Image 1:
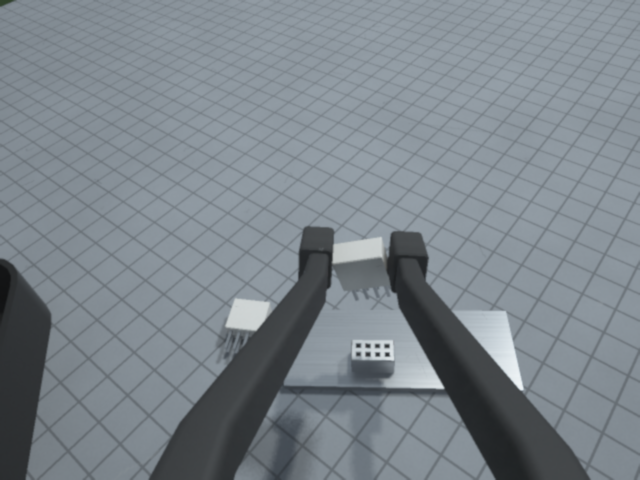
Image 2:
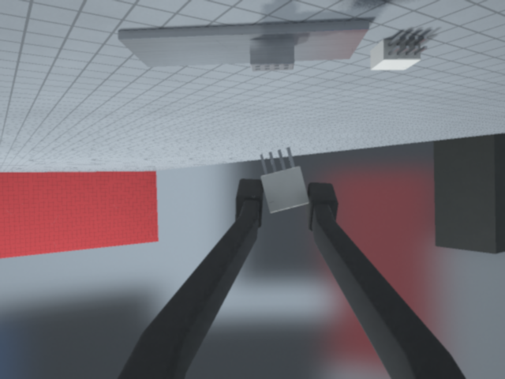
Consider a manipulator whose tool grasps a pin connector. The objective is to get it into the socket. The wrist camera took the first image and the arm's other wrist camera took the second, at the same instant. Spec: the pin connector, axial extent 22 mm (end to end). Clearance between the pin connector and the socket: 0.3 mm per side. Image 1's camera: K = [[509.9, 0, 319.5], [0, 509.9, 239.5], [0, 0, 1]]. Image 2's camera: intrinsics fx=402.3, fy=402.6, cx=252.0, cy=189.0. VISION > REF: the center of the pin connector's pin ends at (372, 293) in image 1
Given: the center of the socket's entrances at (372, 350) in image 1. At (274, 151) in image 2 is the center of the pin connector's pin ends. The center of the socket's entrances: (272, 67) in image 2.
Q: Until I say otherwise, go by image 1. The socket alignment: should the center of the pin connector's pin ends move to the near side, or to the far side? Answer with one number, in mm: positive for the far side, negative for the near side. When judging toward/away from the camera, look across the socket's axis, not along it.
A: -3.6

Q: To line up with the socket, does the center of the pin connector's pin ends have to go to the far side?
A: No

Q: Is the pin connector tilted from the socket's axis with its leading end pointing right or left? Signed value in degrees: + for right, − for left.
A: 13.1

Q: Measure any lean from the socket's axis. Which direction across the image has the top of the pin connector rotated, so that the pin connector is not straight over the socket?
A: Left

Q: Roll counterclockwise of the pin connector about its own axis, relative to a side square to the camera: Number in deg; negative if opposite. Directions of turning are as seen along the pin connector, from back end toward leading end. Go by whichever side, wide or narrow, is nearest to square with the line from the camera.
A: -16.6
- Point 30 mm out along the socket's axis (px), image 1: (373, 303)
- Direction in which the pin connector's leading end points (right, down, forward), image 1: [0.29, 0.65, 0.70]
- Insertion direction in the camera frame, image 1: [0.07, 0.67, 0.74]
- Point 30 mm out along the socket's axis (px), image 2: (274, 149)
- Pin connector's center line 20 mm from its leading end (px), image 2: (287, 202)
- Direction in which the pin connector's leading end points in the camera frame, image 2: [-0.25, -0.97, -0.01]
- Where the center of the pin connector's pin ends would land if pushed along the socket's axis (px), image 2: (272, 70)
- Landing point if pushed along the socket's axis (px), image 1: (372, 341)
